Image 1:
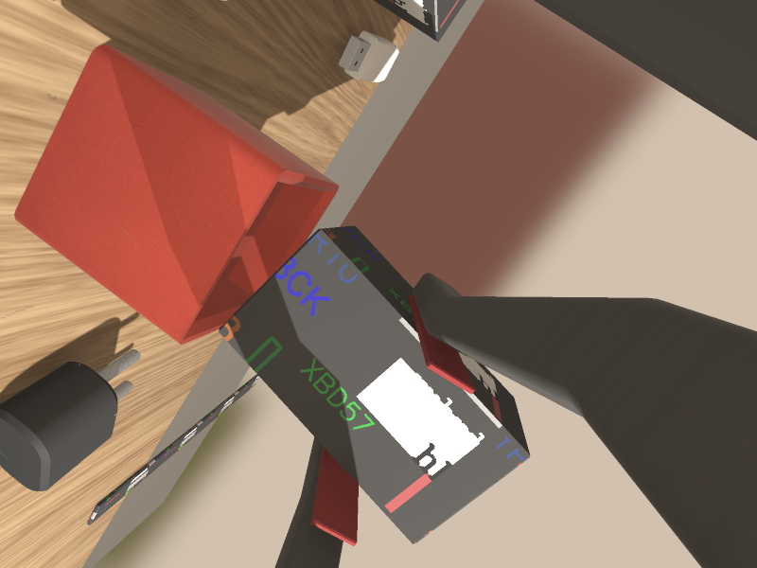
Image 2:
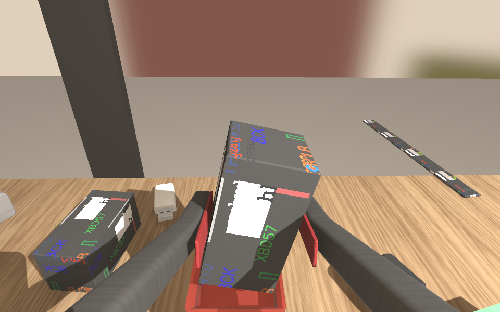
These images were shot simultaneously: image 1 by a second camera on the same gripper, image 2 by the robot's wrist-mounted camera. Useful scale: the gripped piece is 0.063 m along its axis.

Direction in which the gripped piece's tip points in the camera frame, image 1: [-0.68, -0.73, 0.02]
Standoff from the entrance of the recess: 7 mm
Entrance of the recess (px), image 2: [236, 269]
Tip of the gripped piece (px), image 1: [292, 271]
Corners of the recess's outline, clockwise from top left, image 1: [279, 185], [330, 195], [262, 303], [192, 330]
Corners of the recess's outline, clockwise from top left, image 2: [204, 241], [270, 241], [277, 304], [193, 305]
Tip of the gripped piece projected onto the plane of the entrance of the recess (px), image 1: [269, 255]
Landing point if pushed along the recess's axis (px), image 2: [236, 269]
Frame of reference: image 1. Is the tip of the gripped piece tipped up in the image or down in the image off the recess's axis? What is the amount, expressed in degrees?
Up, 11.5°
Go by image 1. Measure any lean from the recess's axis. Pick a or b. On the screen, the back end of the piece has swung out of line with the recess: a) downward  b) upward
a
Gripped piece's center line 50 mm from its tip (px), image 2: [262, 172]
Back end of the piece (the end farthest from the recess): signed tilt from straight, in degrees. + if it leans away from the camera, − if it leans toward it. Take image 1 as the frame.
4.9°
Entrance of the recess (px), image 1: [269, 255]
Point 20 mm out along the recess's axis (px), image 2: [236, 239]
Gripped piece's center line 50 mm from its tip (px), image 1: [432, 424]
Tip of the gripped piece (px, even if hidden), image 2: [236, 259]
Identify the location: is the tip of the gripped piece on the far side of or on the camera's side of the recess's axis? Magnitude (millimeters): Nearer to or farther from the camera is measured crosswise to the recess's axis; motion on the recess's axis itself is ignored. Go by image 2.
0 mm
